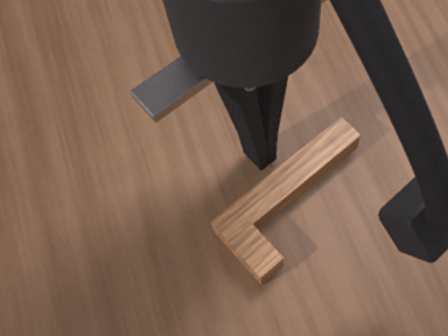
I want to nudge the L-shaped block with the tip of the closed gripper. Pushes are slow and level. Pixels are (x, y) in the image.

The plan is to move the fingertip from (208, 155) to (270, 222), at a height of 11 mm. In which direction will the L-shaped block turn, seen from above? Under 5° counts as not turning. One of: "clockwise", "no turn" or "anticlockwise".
anticlockwise
